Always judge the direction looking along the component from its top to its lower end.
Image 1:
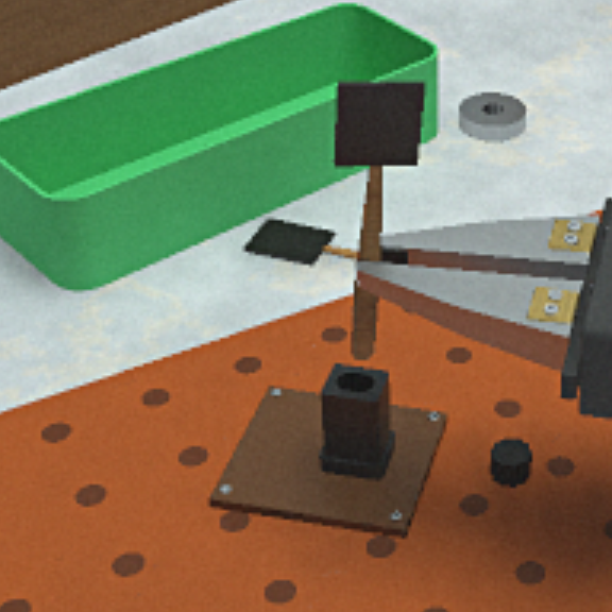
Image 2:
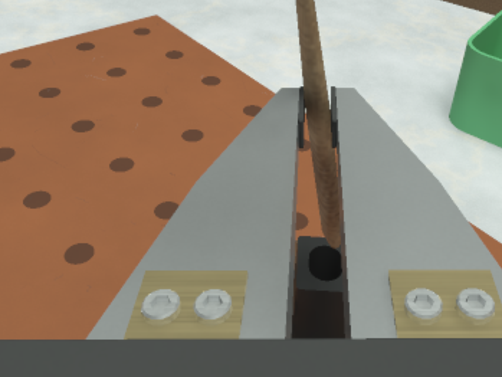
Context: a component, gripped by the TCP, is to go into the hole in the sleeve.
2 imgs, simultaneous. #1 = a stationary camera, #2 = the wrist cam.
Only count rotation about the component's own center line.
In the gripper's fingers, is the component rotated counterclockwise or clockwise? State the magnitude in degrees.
21.9° counterclockwise
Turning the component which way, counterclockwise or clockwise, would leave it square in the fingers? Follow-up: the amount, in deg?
21.9° clockwise
